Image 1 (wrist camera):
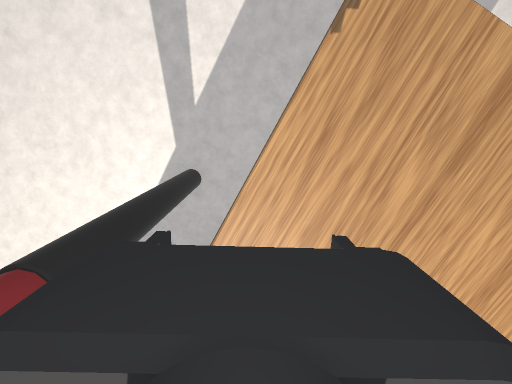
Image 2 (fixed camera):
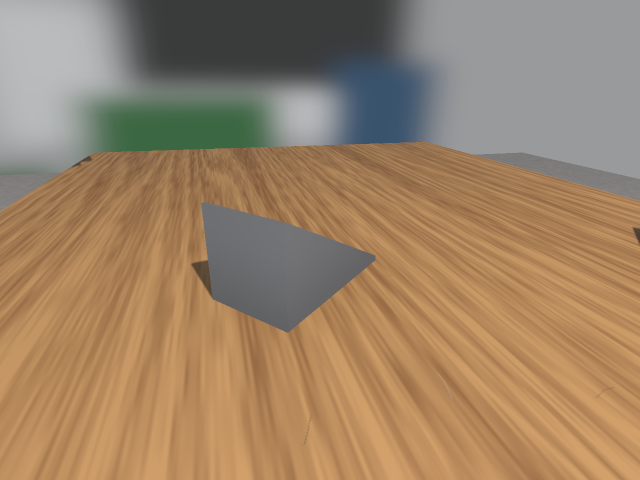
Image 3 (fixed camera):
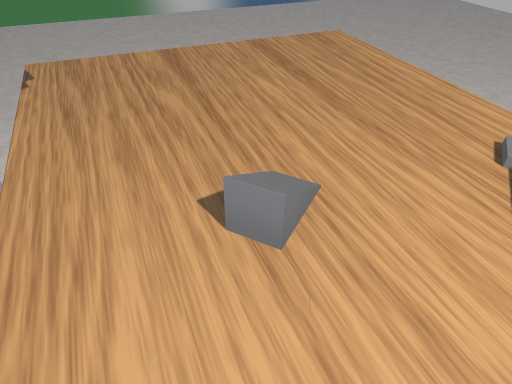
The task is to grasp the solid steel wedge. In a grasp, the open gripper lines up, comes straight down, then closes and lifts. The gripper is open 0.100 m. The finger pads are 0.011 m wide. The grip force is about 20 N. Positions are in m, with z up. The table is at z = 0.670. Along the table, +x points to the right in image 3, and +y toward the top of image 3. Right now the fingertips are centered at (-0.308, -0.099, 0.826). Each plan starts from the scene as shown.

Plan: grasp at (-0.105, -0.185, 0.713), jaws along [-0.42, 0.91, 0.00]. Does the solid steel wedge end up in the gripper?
No.

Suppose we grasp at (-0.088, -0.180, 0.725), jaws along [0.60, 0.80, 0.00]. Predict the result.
The fingers miss it, and close on air.

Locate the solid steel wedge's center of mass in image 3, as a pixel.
(270, 199)
